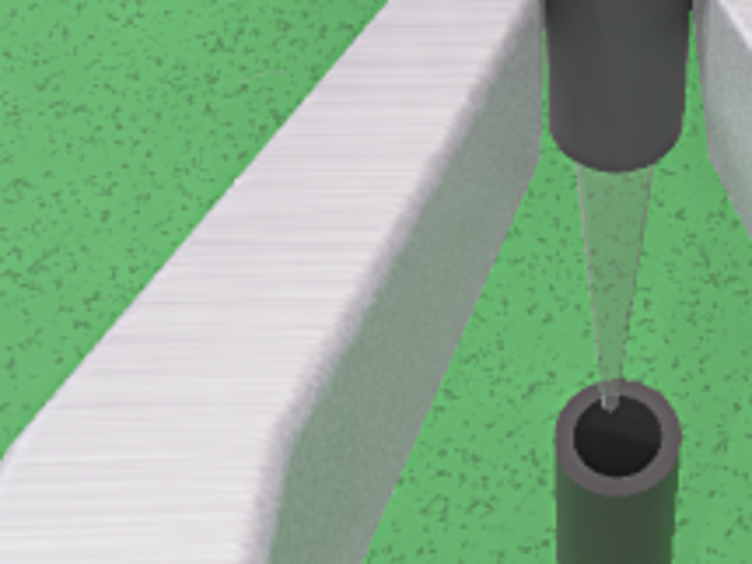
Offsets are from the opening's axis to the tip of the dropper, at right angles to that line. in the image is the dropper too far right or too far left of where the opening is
too far left
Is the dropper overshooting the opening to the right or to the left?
left
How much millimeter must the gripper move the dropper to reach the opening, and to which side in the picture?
1.1 mm to the right
